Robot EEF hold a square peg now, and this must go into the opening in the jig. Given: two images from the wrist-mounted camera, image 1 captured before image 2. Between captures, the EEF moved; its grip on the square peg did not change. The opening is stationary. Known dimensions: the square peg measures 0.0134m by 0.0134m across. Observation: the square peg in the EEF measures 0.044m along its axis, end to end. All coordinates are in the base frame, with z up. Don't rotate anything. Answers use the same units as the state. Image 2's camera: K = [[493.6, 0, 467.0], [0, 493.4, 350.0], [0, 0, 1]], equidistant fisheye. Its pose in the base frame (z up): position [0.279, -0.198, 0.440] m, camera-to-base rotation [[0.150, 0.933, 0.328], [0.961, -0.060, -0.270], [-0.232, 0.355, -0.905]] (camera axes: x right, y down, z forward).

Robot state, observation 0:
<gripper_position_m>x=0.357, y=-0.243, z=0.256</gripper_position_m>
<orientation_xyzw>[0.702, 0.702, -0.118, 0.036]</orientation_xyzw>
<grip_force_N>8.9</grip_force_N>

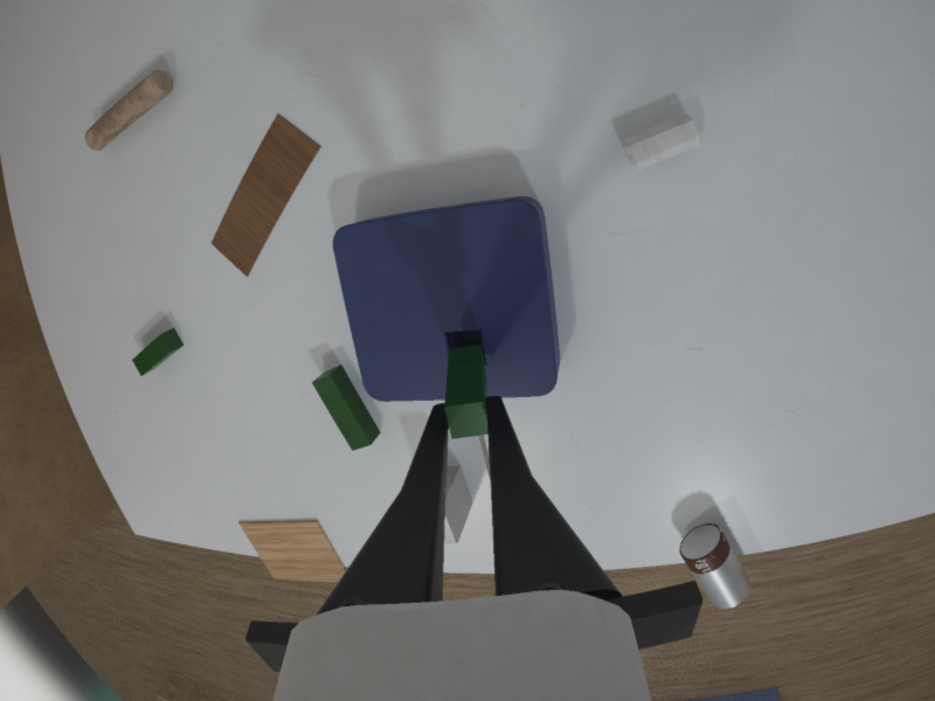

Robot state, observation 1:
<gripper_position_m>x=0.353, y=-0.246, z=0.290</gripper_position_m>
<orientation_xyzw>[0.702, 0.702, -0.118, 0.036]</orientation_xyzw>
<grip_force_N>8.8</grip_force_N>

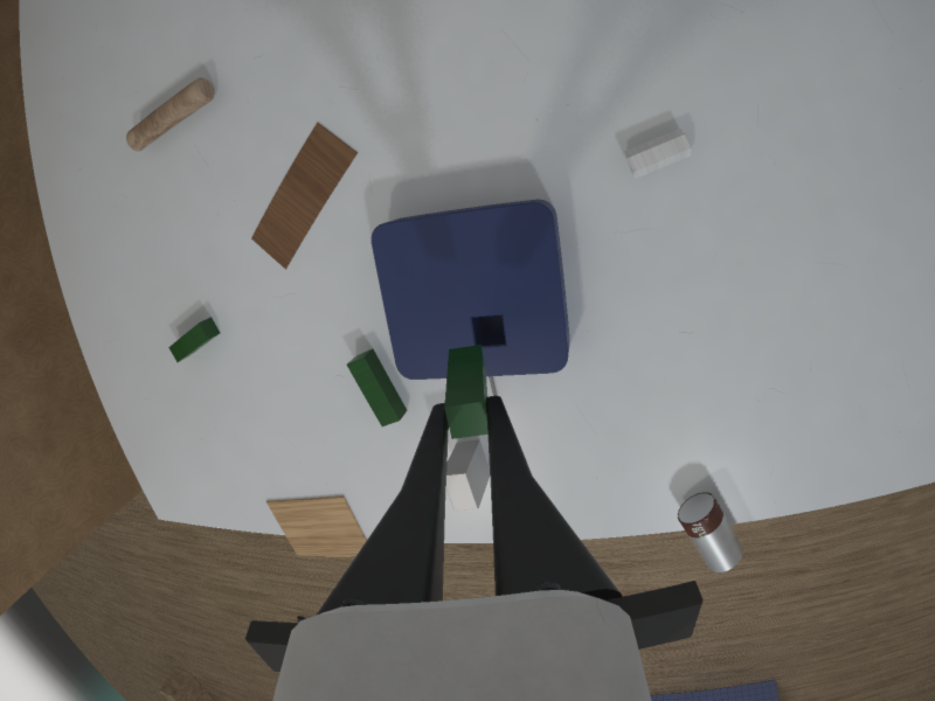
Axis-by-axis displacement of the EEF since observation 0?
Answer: x=-0.004, y=-0.003, z=0.034

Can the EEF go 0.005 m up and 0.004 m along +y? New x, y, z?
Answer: x=0.353, y=-0.242, z=0.295

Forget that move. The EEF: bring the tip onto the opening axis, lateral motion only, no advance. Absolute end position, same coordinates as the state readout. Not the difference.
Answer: x=0.354, y=-0.246, z=0.290
